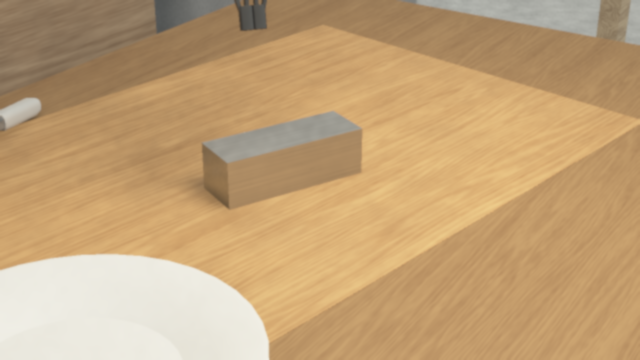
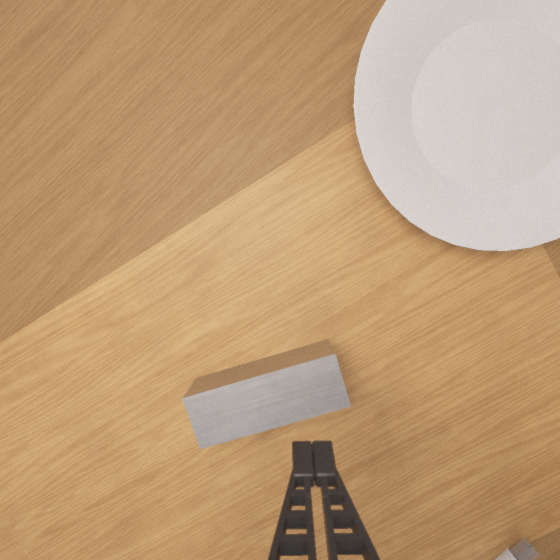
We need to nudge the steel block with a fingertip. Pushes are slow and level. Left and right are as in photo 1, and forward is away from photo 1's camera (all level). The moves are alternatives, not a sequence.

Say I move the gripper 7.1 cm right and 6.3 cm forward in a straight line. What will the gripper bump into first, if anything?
Nothing

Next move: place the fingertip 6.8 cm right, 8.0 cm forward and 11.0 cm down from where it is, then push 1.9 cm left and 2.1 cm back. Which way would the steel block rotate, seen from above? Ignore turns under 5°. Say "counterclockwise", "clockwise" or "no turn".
no turn

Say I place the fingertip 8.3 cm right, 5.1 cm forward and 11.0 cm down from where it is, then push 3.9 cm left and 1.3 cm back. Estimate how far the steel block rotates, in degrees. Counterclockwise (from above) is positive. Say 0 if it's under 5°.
0

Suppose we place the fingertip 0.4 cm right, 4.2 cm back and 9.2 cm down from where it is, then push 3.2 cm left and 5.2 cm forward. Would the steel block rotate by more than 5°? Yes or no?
Yes

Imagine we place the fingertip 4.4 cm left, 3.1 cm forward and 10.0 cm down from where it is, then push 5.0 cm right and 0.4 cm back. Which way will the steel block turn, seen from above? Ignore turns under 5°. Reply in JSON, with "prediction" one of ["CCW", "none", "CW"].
{"prediction": "CCW"}

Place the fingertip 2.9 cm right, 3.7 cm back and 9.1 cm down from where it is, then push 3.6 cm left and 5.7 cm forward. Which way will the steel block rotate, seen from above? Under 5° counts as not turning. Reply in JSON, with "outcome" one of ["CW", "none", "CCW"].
{"outcome": "CW"}
